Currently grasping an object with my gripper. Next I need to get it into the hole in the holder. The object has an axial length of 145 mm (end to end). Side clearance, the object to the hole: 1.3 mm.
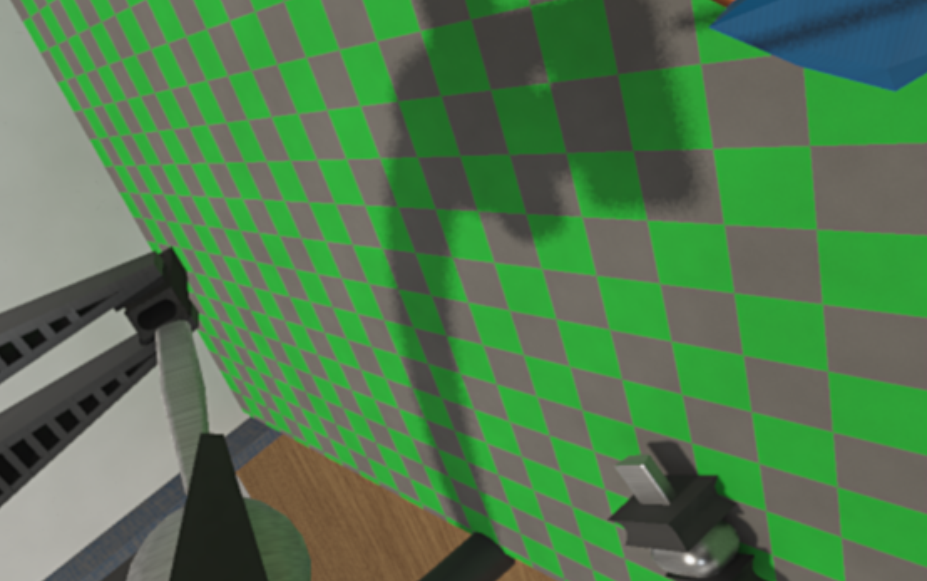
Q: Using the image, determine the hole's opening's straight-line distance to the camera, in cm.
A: 23.3 cm
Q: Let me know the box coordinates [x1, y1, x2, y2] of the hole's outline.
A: [136, 299, 177, 330]
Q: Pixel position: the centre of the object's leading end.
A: [172, 326]
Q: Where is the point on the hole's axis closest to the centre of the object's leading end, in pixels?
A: [156, 324]
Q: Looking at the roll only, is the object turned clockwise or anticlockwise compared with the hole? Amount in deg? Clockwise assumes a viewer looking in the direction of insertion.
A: clockwise, 14°
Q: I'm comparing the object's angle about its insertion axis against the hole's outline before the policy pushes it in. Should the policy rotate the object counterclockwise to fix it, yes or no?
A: Yes.
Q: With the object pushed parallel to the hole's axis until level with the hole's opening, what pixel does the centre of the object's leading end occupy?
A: [172, 317]
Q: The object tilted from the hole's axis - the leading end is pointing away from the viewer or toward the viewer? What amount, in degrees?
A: away, 6°
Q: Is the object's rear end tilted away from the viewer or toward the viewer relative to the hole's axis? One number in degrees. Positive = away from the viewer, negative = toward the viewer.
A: -6
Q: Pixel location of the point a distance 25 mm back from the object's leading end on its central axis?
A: [177, 354]
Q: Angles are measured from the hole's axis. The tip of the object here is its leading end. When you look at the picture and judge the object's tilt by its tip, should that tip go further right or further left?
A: The tip should go further right.
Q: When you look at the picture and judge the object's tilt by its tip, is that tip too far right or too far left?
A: The tip is too far left.
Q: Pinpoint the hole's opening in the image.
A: [157, 314]
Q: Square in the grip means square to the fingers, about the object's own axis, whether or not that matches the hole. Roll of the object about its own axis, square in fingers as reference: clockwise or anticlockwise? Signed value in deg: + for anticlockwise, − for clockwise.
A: +18
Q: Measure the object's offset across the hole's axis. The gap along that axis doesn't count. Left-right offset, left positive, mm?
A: -5 mm
